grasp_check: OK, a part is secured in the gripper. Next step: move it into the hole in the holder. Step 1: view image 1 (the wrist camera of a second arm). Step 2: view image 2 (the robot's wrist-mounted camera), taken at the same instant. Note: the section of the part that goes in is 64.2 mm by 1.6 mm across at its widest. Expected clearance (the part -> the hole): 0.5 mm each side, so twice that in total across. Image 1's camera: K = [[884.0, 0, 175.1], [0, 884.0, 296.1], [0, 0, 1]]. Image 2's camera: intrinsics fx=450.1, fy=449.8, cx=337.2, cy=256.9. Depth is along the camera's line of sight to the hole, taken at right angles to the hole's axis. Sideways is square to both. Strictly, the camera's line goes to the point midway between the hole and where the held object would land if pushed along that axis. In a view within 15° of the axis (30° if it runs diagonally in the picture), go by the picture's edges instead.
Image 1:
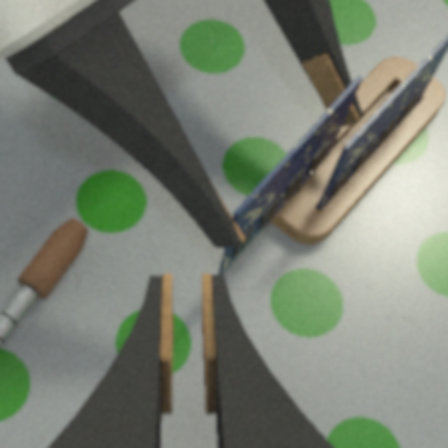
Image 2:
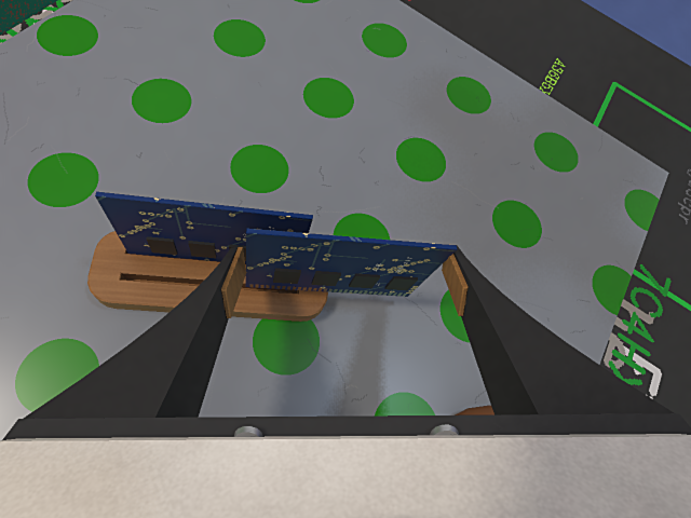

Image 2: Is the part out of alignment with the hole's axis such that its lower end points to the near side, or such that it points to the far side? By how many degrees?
0°
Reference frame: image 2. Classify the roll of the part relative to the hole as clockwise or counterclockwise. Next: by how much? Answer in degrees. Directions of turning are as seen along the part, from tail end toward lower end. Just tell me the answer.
1° counterclockwise
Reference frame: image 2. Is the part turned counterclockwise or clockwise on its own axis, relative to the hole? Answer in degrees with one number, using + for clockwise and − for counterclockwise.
-1
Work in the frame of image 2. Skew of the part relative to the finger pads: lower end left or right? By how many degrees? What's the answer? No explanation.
12° left
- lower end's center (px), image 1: [275, 212]
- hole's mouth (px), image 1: [348, 133]
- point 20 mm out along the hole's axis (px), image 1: [361, 102]
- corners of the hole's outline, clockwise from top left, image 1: [395, 78], [401, 81], [297, 192], [292, 188]
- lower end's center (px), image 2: [329, 290]
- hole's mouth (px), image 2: [212, 283]
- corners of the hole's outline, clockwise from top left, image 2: [121, 272], [297, 287], [297, 293], [120, 279]
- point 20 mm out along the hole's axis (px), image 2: [208, 263]
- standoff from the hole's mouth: 1.3 mm
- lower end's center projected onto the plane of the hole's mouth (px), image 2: [328, 291]
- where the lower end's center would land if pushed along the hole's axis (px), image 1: [275, 214]
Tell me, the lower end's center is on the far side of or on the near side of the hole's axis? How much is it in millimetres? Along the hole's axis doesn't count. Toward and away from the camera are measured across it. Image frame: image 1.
42.5 mm to the near side
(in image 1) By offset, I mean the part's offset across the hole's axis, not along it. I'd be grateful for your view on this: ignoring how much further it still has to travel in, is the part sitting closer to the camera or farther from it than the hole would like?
closer
